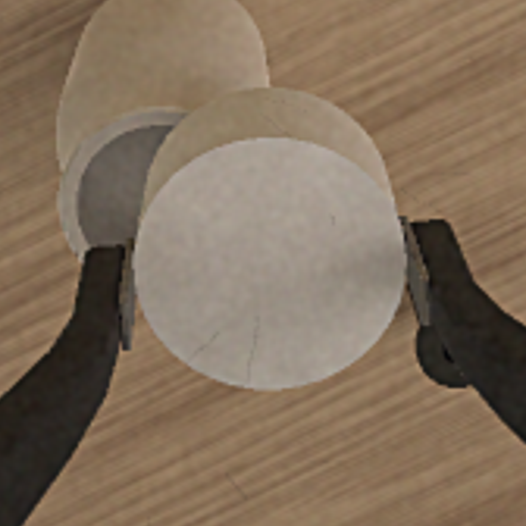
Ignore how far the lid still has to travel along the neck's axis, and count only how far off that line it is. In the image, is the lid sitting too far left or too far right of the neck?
Right
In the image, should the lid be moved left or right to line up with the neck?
Left
